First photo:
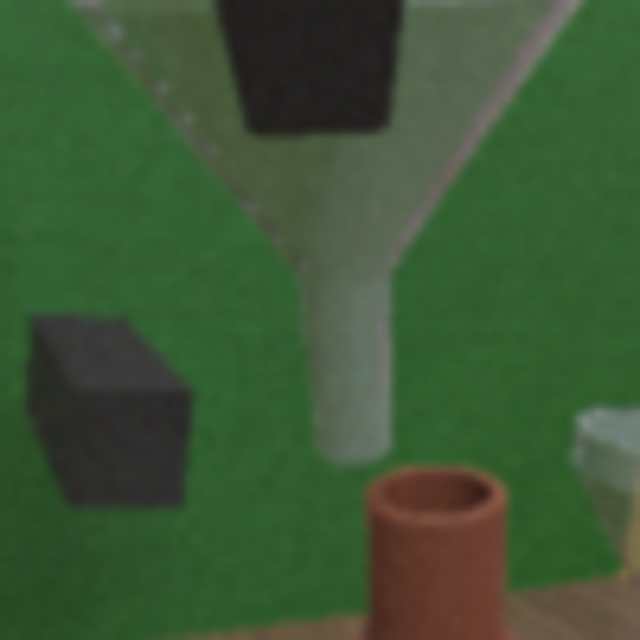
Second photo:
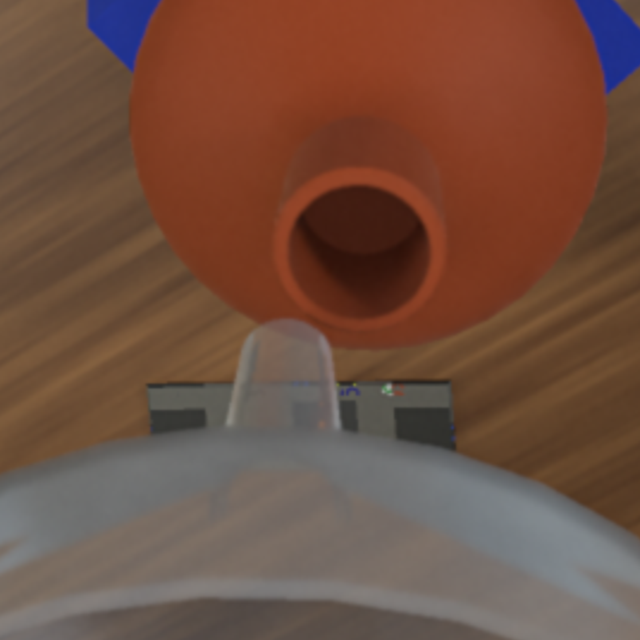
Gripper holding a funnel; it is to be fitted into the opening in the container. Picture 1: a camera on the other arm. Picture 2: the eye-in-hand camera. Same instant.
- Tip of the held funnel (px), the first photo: (353, 448)
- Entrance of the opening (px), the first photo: (435, 492)
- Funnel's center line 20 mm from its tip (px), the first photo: (345, 292)
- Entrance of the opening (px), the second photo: (359, 252)
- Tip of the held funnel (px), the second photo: (286, 360)
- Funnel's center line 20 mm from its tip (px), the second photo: (281, 488)
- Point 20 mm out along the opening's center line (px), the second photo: (353, 352)
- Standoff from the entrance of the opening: 3 mm
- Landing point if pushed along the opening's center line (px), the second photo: (288, 344)
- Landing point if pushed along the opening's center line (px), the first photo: (354, 472)
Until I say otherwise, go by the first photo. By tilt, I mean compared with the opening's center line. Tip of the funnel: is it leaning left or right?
Right.
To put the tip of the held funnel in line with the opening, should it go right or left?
Right
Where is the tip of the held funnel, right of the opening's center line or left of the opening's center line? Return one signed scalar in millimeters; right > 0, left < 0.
-10
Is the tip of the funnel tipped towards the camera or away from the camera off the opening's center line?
Away
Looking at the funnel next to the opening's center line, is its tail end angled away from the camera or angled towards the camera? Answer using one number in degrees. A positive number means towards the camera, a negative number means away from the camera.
3.4
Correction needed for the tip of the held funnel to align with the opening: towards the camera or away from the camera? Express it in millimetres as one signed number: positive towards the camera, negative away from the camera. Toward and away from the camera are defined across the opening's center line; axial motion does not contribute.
6
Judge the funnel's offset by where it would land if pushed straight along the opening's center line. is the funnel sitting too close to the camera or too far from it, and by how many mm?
too far from the camera, 6 mm
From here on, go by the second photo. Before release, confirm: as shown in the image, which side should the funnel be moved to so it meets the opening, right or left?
Right
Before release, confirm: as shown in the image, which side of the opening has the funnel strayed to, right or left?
Left
